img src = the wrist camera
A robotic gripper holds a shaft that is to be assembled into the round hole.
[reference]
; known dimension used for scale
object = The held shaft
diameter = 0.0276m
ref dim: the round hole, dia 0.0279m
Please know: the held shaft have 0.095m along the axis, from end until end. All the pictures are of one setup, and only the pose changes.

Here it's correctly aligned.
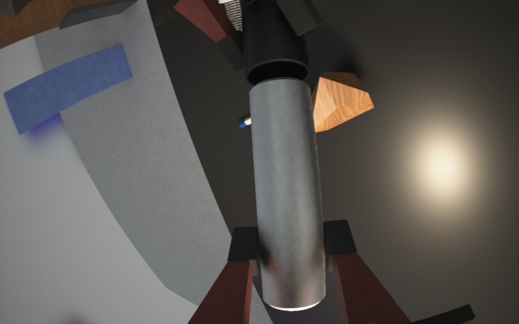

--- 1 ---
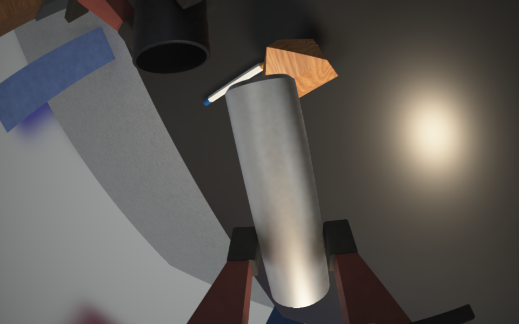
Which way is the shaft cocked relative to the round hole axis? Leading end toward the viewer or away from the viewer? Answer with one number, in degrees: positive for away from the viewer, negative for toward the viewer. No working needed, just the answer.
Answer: -8
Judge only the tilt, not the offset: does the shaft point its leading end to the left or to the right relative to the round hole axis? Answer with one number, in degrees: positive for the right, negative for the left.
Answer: -5
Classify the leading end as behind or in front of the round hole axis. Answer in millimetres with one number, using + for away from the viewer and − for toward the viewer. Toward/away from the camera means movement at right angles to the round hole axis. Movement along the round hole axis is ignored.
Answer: 1.9
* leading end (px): (258, 82)

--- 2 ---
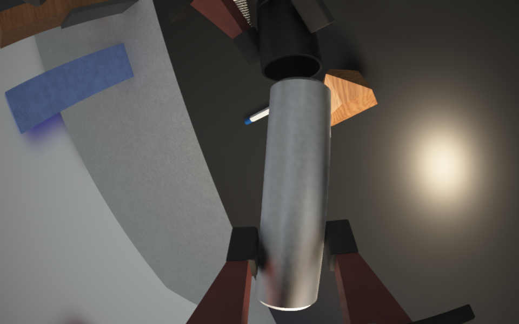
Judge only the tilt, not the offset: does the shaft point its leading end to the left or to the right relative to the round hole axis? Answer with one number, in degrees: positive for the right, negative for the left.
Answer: 8
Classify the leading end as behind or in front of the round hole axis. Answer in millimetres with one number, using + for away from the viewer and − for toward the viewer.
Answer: -6.3
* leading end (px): (300, 87)

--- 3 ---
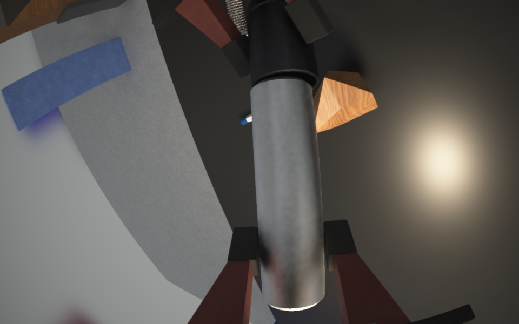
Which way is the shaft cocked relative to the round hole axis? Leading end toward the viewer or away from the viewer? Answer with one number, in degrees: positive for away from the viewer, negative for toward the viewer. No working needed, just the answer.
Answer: 1
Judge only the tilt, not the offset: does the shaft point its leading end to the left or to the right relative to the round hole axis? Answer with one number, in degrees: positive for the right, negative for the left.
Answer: 1
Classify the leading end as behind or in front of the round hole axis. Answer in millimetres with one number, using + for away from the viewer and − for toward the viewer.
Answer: 0.8
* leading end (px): (280, 87)

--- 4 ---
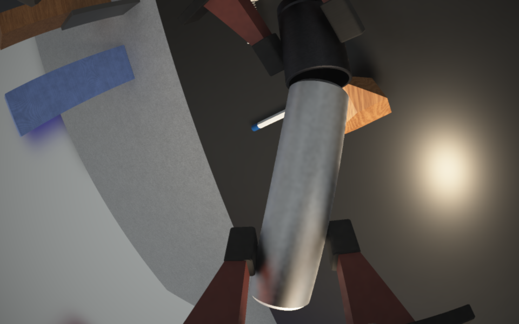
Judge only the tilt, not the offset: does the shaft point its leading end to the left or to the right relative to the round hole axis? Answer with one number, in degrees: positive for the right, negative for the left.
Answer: 15
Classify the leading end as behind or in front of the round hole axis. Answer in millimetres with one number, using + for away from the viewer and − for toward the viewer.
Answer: 2.1
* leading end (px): (319, 90)

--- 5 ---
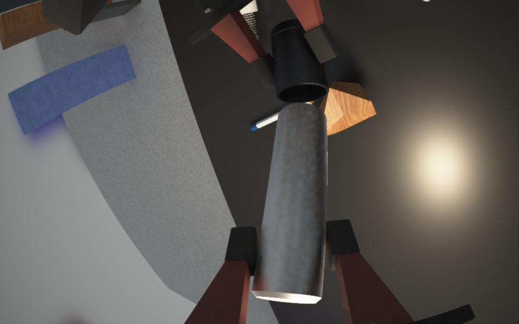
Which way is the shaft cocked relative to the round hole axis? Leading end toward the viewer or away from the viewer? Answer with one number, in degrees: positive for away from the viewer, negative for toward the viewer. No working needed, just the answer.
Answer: 28
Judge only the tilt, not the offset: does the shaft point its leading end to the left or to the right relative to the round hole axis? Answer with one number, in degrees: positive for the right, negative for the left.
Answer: 6
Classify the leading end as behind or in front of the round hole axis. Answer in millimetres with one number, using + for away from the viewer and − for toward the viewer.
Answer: 0.2
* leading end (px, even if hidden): (302, 118)

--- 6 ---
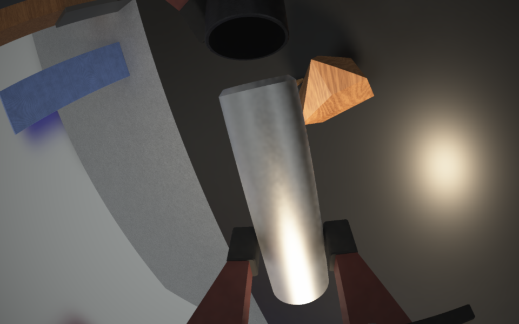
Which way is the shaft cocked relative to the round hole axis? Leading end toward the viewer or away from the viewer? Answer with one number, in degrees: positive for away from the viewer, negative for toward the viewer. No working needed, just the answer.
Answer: -24
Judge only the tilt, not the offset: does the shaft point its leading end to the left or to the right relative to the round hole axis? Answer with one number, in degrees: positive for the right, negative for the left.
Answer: -9
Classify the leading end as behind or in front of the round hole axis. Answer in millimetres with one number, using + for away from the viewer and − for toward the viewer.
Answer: 2.9
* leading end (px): (255, 81)

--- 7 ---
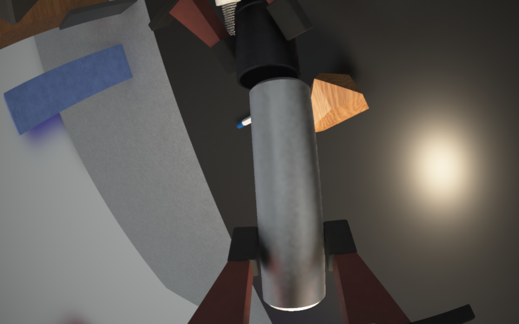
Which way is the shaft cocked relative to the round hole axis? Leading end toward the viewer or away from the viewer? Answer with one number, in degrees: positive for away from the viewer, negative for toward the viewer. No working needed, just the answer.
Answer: 0
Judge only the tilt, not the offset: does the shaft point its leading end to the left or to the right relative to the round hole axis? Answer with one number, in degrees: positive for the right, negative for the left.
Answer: 0
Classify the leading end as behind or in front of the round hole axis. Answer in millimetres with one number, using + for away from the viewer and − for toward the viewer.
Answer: -3.9
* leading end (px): (279, 88)
